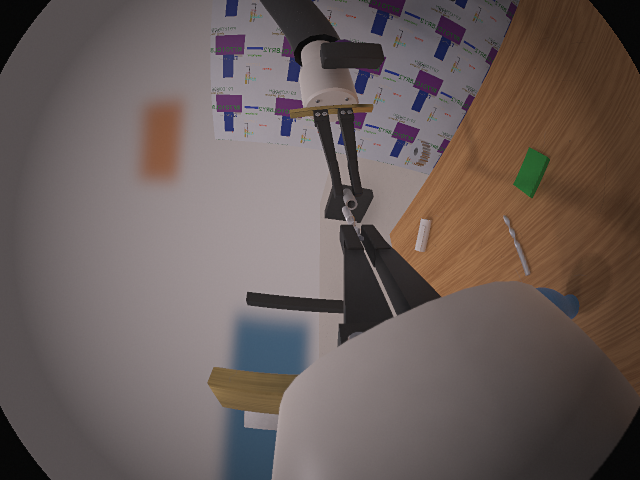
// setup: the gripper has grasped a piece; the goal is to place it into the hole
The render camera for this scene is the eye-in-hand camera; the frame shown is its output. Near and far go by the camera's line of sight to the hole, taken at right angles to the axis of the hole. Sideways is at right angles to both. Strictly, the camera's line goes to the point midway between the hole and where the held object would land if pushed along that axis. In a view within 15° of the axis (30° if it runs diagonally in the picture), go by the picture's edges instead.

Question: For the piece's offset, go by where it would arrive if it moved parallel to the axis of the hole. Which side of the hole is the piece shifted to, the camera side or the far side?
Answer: The far side, 1.8 mm.
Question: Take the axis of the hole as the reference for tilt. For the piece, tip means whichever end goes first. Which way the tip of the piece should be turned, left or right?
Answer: It should be turned to the right.
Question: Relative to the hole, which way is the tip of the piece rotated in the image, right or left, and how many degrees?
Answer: Left, 2 degrees
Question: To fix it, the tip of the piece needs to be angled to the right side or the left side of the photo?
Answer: It needs to be angled to the right side.
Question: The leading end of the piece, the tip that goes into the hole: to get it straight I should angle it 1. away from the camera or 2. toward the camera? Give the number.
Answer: 2
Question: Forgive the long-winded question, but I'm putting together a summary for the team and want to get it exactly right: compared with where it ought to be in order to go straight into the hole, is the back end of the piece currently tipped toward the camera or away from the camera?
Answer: Toward
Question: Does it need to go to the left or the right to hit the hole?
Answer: right
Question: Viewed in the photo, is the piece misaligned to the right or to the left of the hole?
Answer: Left
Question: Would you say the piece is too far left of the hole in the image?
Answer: Yes
